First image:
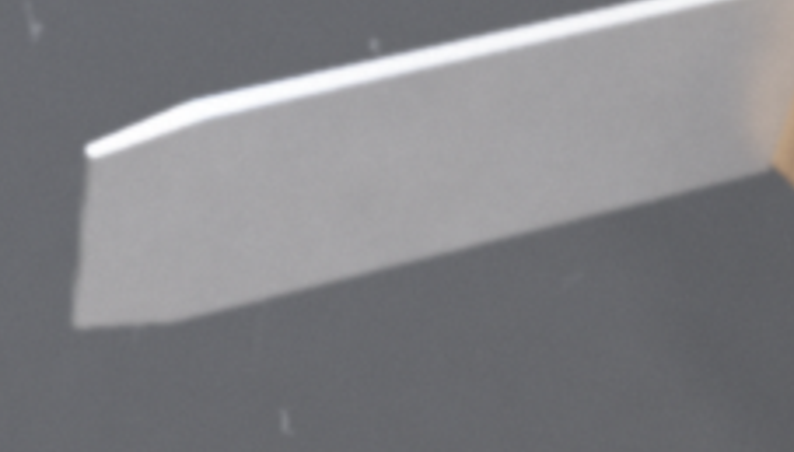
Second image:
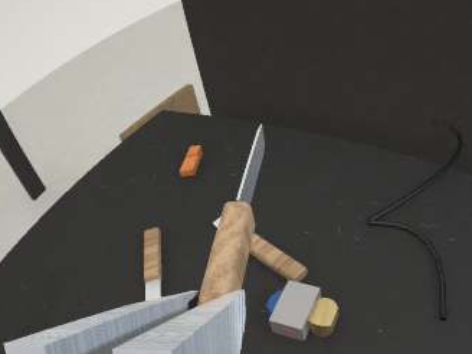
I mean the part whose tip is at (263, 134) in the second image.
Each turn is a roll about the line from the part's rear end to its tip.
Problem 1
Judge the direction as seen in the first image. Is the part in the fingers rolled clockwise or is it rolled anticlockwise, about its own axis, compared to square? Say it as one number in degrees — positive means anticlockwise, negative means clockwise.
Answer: 0.0
